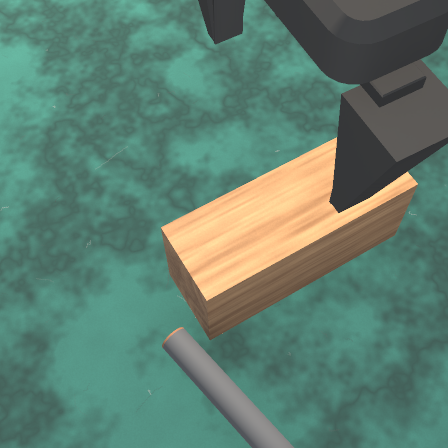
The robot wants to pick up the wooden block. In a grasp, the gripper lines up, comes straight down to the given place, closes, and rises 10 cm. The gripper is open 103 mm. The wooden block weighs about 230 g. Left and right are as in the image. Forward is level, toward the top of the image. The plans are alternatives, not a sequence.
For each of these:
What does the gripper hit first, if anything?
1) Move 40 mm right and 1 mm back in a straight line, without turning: Nothing
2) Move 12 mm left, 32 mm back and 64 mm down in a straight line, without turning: Nothing
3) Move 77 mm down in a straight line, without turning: Nothing
